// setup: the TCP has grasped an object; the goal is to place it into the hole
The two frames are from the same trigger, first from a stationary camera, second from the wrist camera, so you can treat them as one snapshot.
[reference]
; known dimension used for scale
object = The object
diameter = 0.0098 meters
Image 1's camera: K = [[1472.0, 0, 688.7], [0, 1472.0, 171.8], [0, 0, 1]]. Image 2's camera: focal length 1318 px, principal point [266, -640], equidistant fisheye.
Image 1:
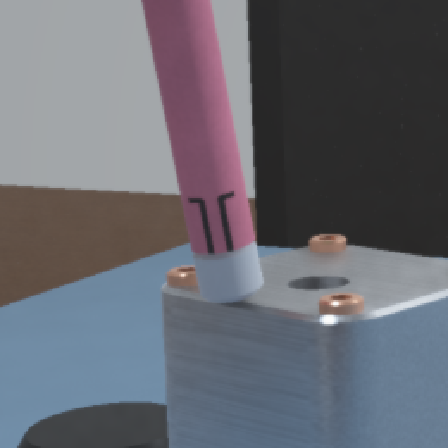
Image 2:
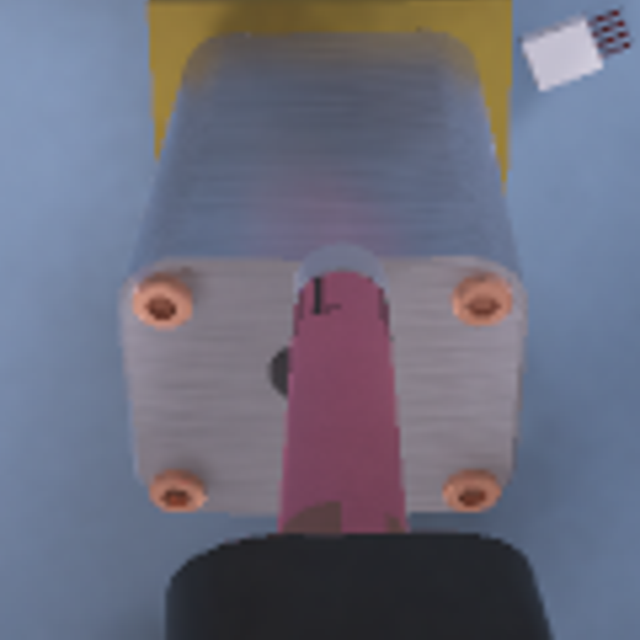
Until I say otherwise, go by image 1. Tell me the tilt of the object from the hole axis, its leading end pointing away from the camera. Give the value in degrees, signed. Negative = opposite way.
+6
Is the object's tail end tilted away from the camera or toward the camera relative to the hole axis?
Toward
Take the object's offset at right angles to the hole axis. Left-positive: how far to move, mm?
-13.5 mm
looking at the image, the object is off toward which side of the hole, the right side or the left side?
the left side
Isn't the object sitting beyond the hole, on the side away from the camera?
No
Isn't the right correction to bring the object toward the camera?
No
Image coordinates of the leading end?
[233, 293]
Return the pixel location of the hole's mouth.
[318, 282]
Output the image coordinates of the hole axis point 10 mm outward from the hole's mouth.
[316, 224]
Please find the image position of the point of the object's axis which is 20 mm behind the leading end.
[210, 175]
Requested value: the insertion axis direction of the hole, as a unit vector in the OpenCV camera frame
[-0.01, 0.99, 0.16]
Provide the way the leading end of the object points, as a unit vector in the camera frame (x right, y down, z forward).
[0.09, 0.95, 0.28]
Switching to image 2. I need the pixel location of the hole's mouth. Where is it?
[312, 373]
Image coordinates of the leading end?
[340, 277]
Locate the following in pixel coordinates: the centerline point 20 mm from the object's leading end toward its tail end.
[341, 359]
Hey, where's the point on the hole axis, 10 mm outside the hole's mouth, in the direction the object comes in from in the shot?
[310, 425]
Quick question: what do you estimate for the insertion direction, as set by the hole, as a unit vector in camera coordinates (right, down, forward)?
[0.06, 0.08, 0.99]
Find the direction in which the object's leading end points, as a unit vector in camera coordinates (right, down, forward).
[0.05, 0.25, 0.97]
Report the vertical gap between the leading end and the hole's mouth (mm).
0.8
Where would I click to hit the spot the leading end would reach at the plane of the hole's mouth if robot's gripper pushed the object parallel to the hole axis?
[340, 273]
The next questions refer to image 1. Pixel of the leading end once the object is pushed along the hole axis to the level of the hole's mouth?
[233, 298]
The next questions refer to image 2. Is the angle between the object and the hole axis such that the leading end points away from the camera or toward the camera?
Away
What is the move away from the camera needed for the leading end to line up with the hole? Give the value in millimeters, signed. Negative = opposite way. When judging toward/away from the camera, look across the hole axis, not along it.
+15.4
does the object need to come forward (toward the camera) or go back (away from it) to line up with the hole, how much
back, 15.4 mm
